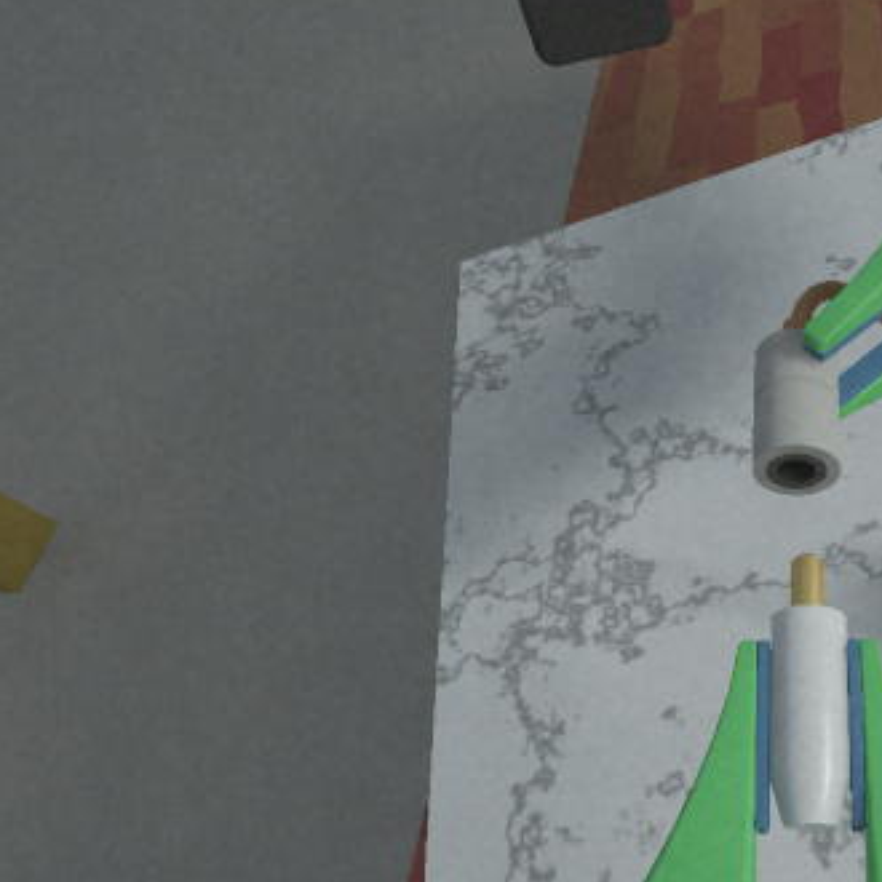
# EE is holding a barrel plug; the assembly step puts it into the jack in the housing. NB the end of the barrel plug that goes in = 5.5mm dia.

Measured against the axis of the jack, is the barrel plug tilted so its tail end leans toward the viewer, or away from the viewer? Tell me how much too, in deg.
0 deg

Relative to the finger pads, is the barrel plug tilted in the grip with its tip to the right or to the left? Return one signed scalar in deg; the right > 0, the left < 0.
0

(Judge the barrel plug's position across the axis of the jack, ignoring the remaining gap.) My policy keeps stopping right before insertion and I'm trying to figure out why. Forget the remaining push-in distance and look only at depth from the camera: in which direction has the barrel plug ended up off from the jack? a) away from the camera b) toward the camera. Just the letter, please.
a

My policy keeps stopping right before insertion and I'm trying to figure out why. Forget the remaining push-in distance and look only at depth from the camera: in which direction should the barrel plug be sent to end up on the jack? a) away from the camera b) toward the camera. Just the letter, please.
b

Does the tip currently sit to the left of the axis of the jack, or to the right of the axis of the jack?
Right

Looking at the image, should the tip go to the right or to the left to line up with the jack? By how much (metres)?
Left, 0.0016 m
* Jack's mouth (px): (796, 471)
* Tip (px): (807, 558)
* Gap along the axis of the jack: 0.0098 m
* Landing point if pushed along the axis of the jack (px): (806, 507)
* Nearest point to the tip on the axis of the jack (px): (796, 525)
